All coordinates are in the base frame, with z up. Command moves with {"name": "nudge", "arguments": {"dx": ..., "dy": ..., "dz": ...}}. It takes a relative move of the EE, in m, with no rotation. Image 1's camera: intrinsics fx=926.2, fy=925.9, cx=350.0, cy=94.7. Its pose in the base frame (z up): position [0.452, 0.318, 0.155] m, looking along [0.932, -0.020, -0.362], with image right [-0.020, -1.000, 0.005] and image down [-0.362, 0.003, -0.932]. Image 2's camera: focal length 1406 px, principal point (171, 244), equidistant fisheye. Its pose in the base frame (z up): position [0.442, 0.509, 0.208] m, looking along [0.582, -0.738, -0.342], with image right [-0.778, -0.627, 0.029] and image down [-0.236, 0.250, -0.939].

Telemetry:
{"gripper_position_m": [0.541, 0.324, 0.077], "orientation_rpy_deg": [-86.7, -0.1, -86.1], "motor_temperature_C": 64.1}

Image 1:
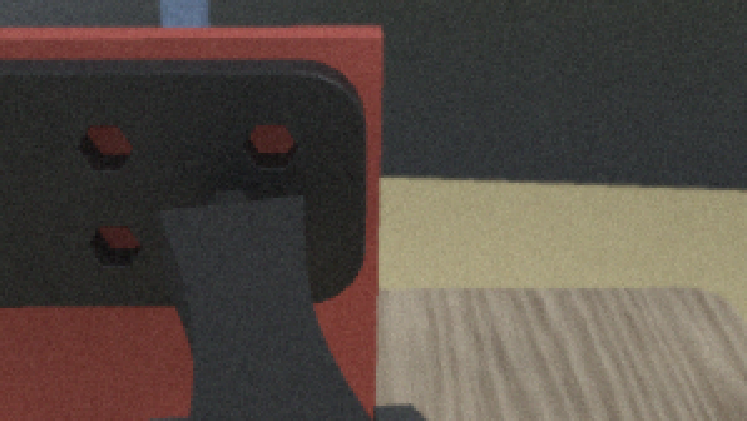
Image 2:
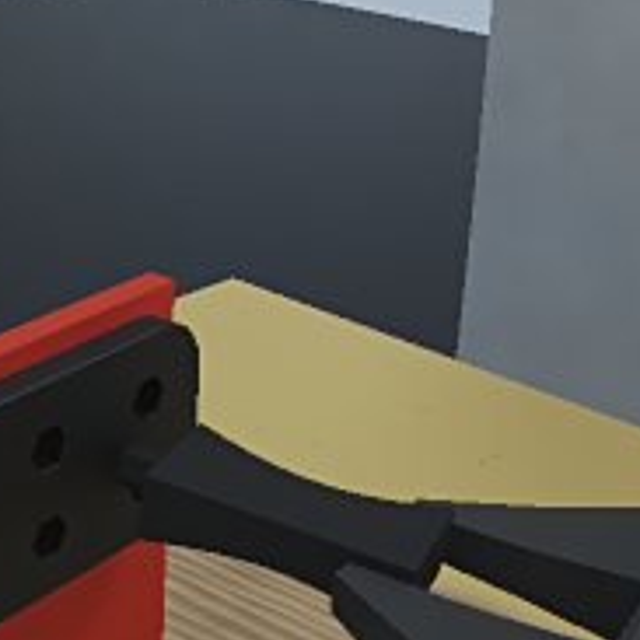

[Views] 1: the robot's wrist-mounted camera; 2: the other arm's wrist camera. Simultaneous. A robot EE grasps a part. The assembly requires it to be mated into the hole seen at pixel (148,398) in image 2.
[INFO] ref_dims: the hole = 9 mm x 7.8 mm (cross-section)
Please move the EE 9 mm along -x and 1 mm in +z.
{"name": "nudge", "arguments": {"dx": -0.009, "dy": 0.000, "dz": 0.001}}

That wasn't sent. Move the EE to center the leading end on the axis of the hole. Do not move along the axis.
{"name": "nudge", "arguments": {"dx": 0.000, "dy": -0.007, "dz": 0.011}}
